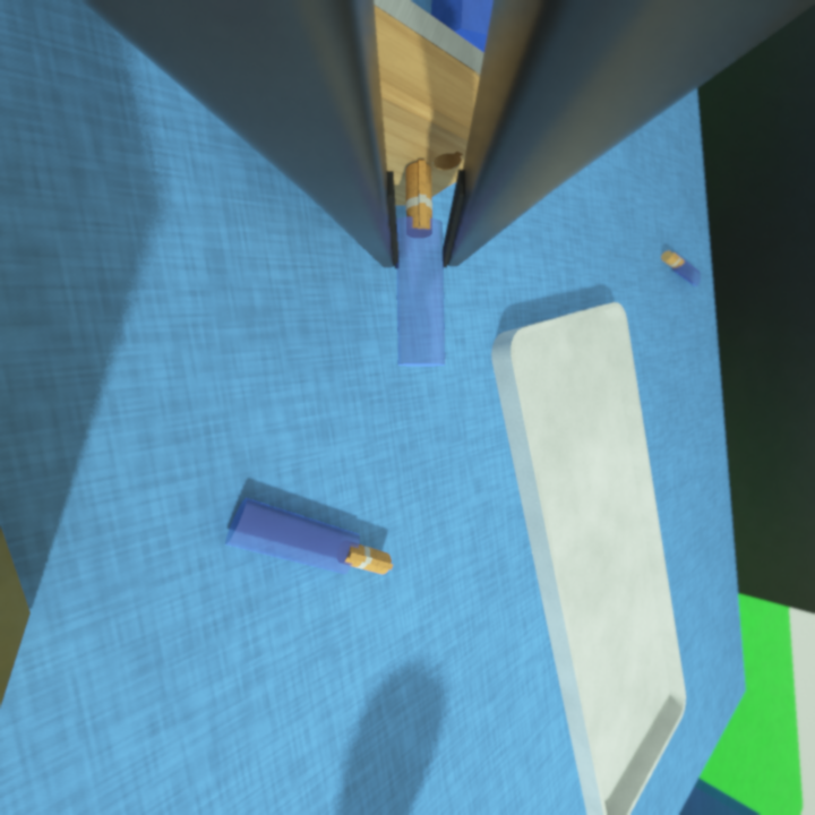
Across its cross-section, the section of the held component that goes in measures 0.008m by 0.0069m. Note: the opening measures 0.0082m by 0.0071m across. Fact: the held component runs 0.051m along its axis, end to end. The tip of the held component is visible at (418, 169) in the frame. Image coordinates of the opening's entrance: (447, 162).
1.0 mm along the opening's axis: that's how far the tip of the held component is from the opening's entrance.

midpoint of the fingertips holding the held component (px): (420, 259)
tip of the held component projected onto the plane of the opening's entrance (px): (418, 166)
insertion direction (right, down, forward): [-0.03, -1.00, 0.00]
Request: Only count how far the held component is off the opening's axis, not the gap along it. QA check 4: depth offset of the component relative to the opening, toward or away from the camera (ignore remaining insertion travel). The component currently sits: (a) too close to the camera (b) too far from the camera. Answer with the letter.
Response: b
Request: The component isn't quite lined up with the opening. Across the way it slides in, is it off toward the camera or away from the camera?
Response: away
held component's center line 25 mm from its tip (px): (420, 264)
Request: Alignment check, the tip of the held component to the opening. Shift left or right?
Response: right
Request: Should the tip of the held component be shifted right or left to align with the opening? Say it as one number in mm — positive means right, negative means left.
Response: 7.6
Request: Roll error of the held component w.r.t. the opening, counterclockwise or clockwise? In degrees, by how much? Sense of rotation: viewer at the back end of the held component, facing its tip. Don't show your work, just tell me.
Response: 27 degrees counterclockwise
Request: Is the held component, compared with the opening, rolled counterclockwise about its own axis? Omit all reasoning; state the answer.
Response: yes
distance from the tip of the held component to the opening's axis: 7.7 mm
